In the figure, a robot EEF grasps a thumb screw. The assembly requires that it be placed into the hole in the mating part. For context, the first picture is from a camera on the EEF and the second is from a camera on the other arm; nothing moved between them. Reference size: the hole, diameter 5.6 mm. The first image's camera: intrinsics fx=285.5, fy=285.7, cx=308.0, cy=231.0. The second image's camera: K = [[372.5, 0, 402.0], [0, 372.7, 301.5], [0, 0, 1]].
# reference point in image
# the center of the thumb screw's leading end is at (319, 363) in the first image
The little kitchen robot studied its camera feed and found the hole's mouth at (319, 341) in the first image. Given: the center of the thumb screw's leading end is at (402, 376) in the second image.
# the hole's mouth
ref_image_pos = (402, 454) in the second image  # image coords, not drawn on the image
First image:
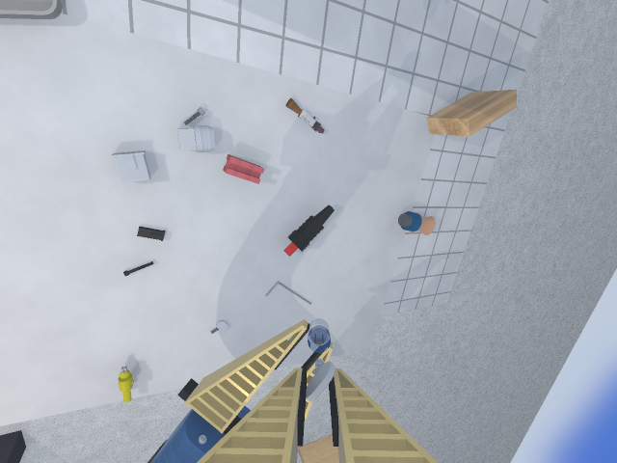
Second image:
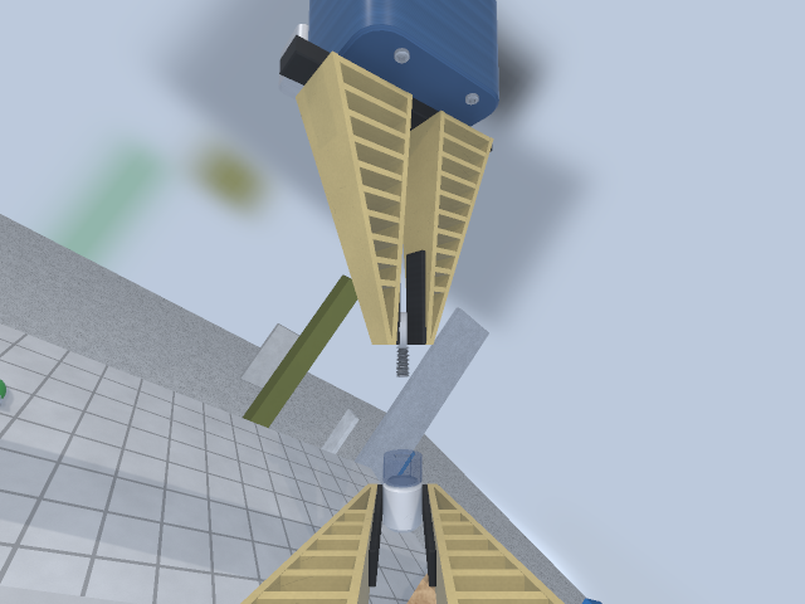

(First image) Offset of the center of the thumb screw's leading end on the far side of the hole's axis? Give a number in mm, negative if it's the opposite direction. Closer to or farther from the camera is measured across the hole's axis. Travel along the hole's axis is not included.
0
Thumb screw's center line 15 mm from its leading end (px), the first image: (319, 378)
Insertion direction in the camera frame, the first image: [0.03, -0.01, 1.00]
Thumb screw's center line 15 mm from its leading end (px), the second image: (402, 335)
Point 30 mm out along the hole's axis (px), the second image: (402, 370)
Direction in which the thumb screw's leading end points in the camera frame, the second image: [0.00, 0.99, -0.10]
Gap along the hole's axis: 28 mm
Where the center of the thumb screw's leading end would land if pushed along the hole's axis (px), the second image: (402, 454)
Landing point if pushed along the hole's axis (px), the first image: (319, 341)
